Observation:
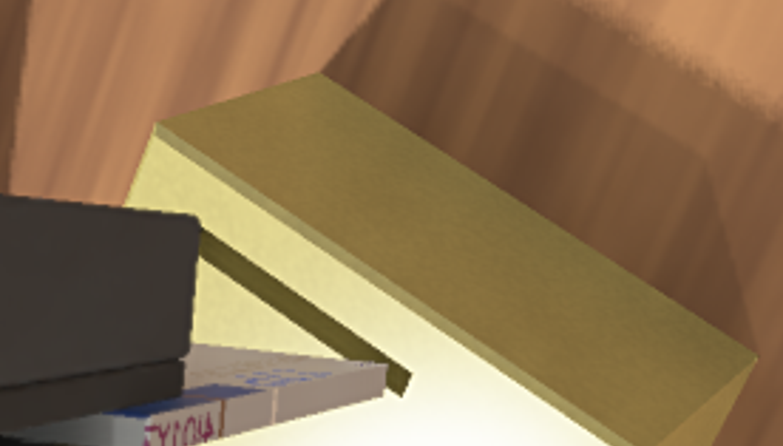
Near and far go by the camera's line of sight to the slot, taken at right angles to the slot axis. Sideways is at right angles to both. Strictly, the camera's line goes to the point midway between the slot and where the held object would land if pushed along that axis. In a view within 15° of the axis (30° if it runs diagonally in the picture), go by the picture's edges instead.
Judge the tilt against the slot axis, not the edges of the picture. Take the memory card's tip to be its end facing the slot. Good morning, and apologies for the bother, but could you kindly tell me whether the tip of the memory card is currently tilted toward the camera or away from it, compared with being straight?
Away
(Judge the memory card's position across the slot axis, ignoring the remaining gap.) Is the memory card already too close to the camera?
Yes
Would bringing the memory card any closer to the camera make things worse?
Yes
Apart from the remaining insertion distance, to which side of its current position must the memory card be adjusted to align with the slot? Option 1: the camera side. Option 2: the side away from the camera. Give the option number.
2
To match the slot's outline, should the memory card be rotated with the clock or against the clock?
with
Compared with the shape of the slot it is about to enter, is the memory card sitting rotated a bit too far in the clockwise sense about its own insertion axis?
No
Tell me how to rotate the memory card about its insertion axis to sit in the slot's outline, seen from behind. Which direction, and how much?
Clockwise, 27 degrees
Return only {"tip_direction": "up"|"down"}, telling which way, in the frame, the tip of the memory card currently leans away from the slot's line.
{"tip_direction": "down"}
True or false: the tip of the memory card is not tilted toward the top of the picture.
True
